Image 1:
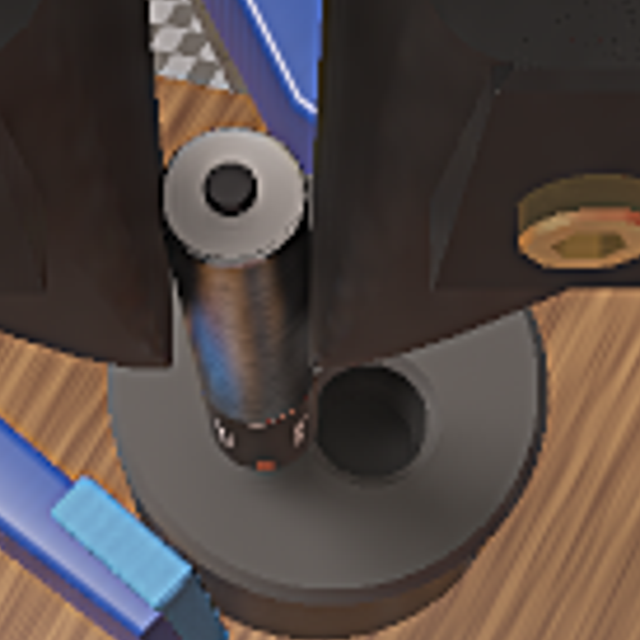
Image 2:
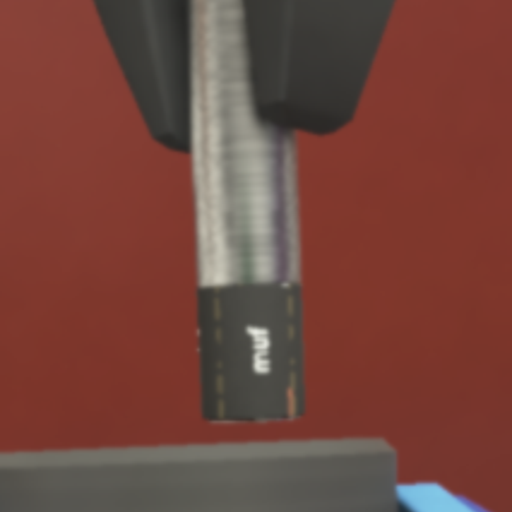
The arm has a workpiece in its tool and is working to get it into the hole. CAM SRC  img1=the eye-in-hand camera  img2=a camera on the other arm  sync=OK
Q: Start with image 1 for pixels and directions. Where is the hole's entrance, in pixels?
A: [371, 417]
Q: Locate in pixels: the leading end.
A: [264, 419]
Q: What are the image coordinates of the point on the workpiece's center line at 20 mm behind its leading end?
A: [252, 335]
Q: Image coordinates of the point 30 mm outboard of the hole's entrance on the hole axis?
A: [401, 309]
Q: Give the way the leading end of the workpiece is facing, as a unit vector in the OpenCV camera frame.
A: [0.03, 0.21, 0.98]
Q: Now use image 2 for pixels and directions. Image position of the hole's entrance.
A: [174, 446]
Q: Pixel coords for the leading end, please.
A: [253, 418]
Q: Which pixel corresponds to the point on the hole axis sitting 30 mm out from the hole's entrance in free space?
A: [162, 161]
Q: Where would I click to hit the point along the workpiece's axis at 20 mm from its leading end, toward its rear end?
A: [246, 215]
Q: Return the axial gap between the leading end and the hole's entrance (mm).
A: 2.5
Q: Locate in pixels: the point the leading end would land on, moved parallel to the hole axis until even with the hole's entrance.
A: [254, 443]
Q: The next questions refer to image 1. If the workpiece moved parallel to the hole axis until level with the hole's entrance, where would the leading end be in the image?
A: [264, 426]
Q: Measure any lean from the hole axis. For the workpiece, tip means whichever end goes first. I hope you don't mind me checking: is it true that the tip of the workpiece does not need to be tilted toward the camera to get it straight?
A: Yes
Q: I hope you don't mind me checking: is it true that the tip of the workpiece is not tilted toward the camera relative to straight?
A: No
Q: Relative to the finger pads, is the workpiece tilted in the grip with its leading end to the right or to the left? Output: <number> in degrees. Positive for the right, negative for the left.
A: 3
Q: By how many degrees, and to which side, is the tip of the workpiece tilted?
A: 4° to the right
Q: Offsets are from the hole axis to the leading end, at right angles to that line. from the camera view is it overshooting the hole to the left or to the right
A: to the left
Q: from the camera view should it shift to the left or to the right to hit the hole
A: to the right
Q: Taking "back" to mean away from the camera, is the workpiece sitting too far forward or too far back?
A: too far forward
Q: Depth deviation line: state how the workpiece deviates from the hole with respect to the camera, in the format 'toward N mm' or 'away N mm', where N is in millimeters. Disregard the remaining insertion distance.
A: toward 2.6 mm
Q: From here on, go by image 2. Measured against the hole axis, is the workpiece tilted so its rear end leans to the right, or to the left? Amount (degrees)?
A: 0°
